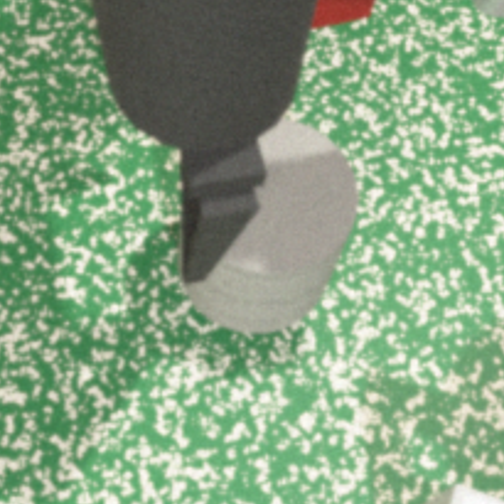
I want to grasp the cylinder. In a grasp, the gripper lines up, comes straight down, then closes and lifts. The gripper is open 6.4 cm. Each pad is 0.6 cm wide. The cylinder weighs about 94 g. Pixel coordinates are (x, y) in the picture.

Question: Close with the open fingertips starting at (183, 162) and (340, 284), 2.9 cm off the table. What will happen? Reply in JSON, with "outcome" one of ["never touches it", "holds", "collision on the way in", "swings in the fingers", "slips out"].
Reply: {"outcome": "holds"}
